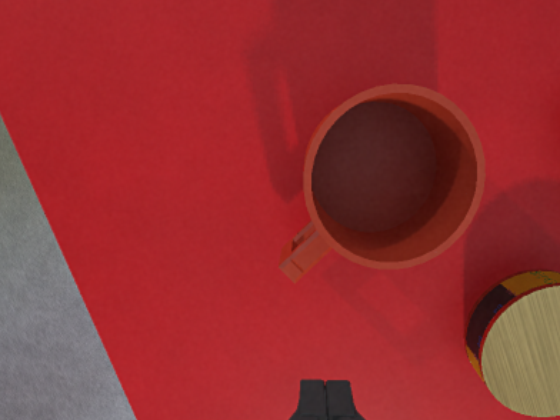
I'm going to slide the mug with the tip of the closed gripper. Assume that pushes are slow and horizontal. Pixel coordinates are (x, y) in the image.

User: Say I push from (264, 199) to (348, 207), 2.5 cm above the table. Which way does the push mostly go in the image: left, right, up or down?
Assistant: right

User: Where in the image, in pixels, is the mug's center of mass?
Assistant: (371, 181)

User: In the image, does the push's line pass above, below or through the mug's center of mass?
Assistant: Below it

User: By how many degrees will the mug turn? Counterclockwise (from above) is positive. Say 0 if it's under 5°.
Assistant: 20
